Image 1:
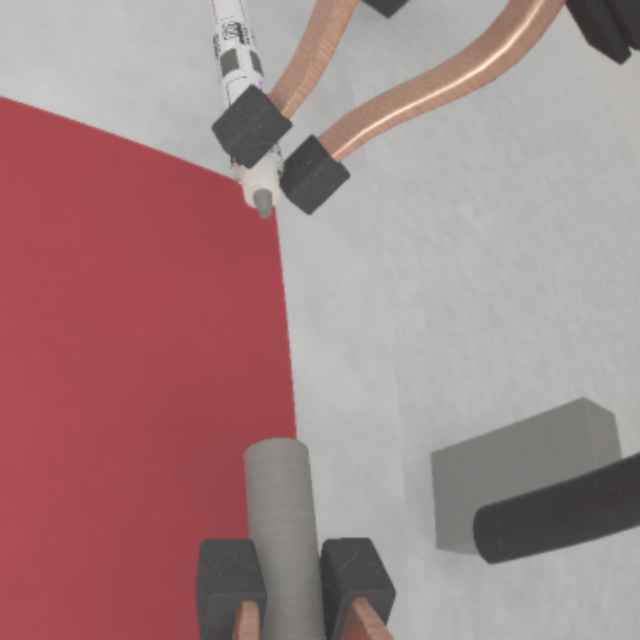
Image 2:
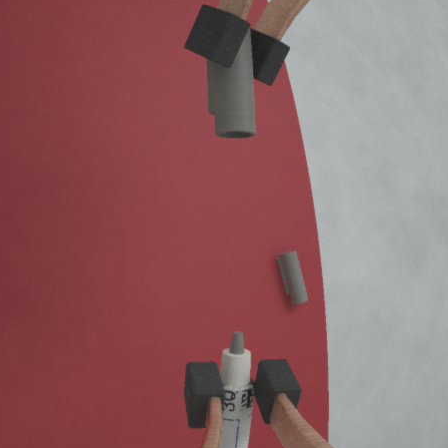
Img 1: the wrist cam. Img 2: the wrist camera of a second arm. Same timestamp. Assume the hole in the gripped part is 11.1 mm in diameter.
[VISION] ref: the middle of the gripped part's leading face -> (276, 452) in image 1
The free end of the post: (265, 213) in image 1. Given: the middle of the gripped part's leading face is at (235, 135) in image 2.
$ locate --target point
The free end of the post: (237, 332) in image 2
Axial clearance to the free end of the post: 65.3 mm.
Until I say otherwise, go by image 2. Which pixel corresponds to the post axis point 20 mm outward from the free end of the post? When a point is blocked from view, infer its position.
(240, 272)
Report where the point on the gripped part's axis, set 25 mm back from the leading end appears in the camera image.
(232, 65)
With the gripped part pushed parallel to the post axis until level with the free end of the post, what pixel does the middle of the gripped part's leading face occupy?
(231, 327)
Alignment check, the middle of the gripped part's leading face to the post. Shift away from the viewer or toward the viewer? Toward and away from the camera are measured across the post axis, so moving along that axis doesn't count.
Toward
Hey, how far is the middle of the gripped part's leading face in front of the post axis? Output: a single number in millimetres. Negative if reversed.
-5.6
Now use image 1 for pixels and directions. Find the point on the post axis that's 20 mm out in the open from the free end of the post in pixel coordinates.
(274, 272)
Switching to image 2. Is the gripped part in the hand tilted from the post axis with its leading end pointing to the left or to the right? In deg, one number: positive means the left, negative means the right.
0
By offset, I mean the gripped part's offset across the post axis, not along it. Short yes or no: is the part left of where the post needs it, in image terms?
Yes
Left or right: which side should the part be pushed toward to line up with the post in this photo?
right
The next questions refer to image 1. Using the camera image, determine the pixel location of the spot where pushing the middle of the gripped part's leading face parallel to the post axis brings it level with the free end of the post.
(250, 227)
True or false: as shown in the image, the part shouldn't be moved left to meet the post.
True
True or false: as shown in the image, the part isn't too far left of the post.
False
